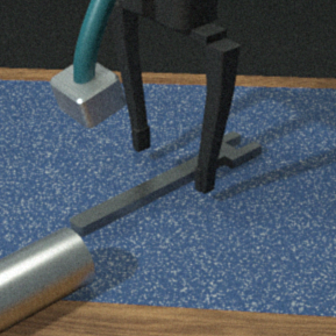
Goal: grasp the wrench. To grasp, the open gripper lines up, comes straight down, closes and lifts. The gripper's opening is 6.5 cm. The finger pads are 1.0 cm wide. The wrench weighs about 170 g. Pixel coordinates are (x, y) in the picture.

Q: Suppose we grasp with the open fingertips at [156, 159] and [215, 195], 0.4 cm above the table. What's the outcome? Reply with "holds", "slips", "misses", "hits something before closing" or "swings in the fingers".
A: holds
